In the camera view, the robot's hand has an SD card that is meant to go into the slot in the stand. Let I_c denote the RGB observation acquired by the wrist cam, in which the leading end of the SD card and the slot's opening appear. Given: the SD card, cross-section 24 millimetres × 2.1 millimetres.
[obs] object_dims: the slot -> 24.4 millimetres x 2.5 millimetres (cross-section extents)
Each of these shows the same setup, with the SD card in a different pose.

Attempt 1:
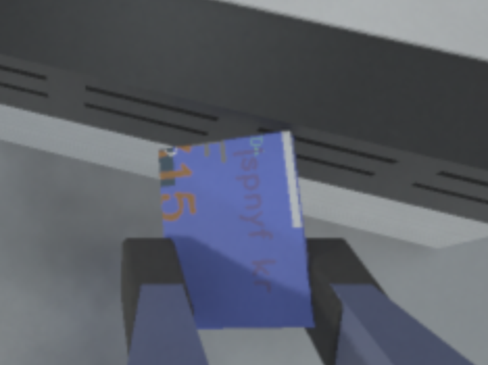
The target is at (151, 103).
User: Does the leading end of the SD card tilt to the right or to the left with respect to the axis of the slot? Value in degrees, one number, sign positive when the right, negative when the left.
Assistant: -16

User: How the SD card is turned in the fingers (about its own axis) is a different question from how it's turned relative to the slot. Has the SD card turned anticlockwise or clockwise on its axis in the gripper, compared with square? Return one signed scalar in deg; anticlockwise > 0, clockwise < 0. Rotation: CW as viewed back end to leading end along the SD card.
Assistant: 29

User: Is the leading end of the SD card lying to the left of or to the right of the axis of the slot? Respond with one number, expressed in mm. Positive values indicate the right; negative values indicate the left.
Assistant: 13.8

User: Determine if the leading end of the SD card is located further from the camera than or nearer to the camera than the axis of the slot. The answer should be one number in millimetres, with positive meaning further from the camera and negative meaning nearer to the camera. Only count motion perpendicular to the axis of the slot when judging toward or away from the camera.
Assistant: 3.6

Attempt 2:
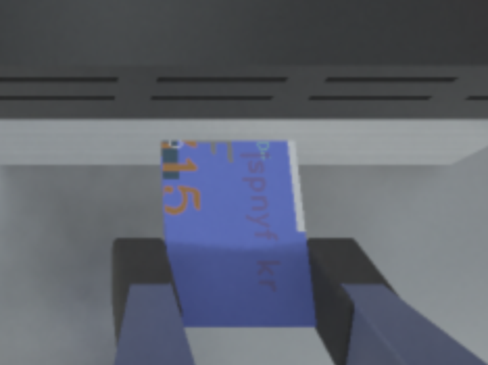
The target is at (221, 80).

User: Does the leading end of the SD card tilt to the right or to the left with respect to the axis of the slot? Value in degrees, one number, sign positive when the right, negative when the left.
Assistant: 0

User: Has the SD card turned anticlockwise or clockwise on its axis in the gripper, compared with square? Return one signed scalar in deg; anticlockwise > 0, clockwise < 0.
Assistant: 0

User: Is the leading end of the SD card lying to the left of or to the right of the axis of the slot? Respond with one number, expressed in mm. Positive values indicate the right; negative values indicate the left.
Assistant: 0.0

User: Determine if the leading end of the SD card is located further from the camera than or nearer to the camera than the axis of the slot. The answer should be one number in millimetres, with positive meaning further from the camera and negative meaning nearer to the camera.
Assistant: 0.0

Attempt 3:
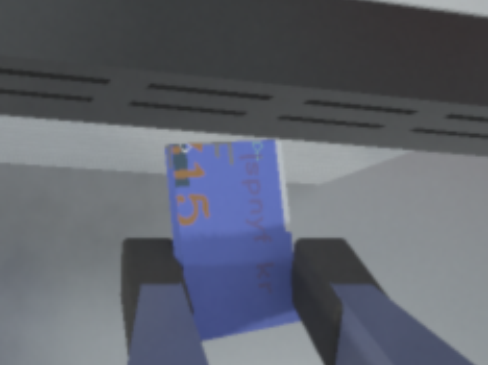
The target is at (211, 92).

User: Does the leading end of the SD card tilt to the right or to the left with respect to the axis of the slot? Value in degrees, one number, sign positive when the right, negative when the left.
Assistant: -2

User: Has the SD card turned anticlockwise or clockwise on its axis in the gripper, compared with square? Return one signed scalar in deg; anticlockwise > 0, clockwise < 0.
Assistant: -27

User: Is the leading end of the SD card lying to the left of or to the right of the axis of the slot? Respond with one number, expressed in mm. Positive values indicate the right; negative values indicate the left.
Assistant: 1.7

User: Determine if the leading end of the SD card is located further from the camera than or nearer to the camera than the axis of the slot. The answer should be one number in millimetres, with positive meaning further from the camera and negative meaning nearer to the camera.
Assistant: -0.9

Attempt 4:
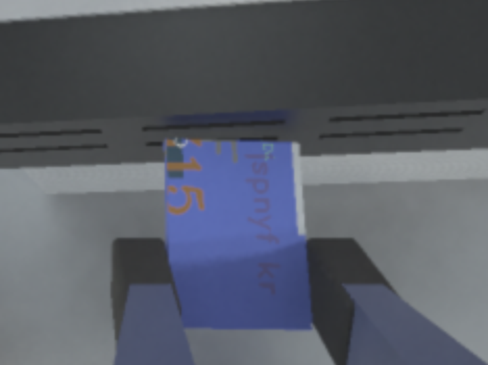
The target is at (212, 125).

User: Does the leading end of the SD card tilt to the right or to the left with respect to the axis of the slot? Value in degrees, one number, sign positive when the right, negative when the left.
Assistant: 2

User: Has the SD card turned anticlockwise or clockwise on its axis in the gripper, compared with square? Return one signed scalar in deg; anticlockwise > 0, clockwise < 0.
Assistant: -5

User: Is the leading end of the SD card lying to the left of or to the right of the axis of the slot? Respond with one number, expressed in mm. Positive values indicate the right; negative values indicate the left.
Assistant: 3.0

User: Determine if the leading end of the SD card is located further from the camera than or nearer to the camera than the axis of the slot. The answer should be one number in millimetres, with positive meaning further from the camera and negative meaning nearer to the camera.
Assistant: 5.3

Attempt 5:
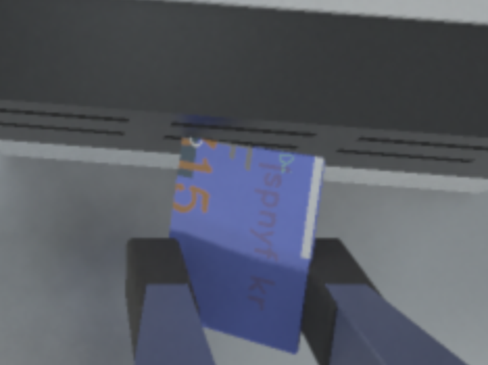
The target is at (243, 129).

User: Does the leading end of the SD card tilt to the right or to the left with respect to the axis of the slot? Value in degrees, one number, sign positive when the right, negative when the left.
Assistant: 7

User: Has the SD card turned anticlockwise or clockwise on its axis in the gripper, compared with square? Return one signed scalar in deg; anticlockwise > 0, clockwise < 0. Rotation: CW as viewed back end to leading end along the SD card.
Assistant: 30

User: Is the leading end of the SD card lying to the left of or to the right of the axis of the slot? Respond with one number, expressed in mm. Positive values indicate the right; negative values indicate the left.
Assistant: 1.4

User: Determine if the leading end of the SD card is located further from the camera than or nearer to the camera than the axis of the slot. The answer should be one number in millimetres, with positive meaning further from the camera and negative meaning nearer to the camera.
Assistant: 1.3

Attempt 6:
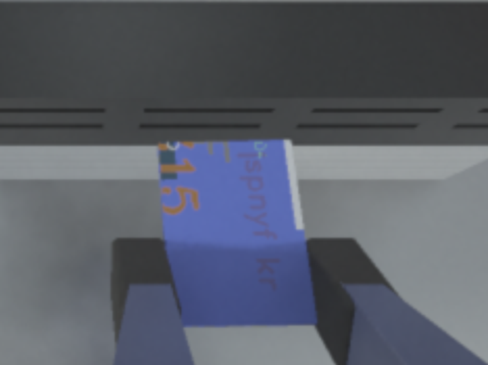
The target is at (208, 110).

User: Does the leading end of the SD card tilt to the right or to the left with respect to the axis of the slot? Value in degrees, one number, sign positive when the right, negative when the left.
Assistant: -1

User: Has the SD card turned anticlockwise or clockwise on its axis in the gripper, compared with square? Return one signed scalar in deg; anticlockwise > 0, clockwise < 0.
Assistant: 0

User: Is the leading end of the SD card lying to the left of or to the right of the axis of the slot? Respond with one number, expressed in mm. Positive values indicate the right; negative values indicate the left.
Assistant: 2.2

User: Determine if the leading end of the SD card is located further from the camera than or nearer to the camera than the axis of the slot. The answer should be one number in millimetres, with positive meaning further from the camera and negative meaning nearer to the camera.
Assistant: -1.2

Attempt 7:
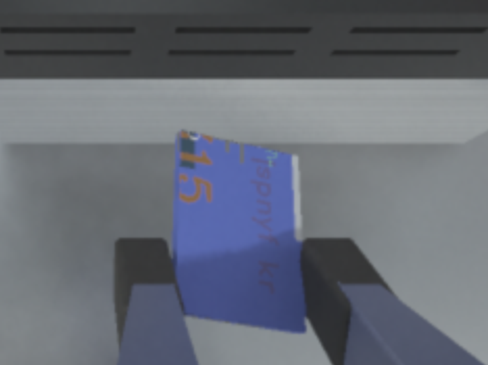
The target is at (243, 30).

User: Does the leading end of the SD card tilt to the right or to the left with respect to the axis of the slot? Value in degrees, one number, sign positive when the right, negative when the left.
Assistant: 4

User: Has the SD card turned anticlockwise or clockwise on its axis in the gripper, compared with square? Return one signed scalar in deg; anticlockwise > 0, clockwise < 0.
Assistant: -18

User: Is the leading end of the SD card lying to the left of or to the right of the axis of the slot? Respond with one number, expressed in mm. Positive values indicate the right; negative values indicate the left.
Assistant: -2.8

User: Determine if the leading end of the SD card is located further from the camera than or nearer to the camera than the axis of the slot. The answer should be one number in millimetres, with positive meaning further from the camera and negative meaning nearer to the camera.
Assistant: 9.6

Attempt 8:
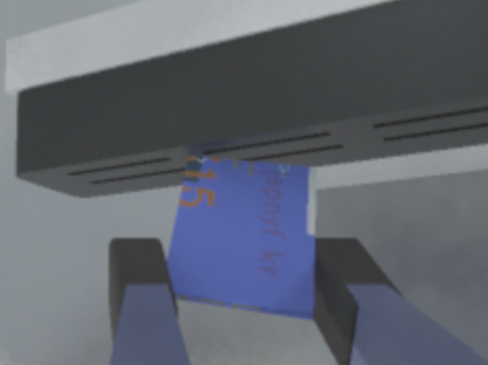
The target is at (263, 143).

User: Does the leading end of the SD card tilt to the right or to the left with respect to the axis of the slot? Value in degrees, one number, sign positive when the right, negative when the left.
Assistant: 8

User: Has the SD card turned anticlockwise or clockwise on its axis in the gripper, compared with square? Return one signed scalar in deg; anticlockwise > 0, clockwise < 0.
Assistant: 8

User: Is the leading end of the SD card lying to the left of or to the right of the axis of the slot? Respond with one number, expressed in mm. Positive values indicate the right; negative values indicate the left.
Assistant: -2.7

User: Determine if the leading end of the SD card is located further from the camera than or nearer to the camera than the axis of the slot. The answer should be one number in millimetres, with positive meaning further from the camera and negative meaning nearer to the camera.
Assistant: 4.8
